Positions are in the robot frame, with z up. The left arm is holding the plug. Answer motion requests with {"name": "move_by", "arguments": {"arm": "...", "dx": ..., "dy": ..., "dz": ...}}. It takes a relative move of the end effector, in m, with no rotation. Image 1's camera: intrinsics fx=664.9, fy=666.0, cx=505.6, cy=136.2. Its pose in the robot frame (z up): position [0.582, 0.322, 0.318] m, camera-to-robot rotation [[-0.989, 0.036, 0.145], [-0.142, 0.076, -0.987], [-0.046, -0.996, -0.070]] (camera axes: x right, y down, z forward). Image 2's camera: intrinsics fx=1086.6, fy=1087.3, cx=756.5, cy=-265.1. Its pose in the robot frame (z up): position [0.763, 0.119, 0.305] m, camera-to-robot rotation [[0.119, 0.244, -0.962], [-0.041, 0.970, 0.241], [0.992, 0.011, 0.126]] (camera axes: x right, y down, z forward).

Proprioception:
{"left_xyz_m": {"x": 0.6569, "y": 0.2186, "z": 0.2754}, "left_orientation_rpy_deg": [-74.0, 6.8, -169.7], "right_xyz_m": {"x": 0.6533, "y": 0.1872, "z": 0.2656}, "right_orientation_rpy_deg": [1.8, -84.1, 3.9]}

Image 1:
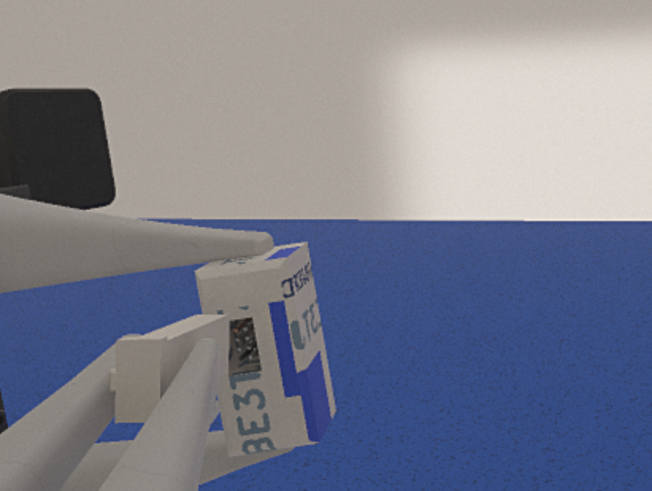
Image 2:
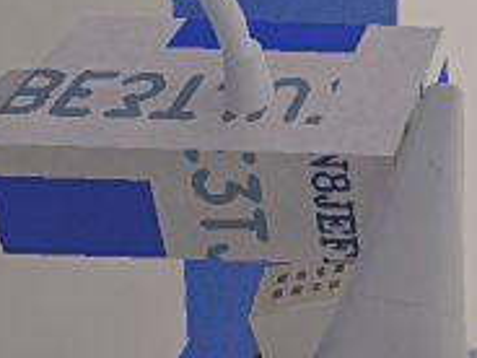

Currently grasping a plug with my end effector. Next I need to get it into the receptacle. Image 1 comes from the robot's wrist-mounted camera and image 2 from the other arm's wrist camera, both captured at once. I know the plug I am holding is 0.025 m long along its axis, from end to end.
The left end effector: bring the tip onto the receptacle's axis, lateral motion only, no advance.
{"name": "move_by", "arguments": {"arm": "left", "dx": -0.0021, "dy": -0.0003, "dz": -0.0037}}
